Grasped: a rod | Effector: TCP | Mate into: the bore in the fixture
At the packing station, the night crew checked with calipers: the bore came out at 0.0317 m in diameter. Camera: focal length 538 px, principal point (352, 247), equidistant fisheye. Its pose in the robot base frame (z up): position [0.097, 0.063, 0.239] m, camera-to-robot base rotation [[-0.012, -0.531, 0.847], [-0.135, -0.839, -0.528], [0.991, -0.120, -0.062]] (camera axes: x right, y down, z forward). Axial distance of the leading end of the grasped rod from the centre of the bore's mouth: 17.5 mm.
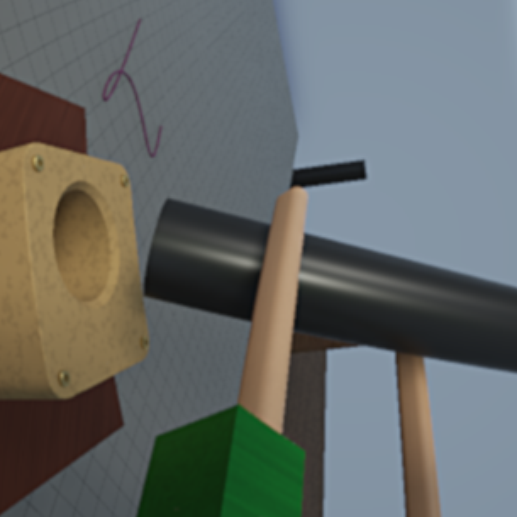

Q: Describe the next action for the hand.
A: Swing the rod's rear end 22° up in the image and 18° towards the camera, pivoting on its tip. Shift the rod 3 mm up in the image and 7 mm towards the camera. Then guide it straight in.
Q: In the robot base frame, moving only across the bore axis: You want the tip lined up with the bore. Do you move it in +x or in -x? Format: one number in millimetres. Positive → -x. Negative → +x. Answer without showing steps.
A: 5
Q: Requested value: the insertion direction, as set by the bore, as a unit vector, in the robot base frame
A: [0.00, 0.00, -1.00]
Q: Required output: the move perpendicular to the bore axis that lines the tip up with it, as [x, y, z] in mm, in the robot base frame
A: [-4.8, 6.5, 0.0]
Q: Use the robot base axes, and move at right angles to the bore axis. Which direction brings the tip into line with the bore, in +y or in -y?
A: +y
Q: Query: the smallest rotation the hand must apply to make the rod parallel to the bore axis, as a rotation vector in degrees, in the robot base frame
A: [-27, -4, 0]
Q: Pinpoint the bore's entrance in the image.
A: (89, 244)
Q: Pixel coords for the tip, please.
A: (156, 247)
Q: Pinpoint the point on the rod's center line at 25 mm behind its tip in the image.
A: (241, 268)
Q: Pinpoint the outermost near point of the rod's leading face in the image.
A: (148, 255)
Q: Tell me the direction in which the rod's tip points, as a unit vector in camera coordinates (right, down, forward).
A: [-0.94, -0.24, -0.25]
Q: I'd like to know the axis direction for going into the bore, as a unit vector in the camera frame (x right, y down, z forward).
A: [-0.99, 0.12, 0.06]
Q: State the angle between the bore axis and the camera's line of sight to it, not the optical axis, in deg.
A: 59
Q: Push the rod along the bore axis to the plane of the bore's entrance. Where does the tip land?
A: (103, 254)
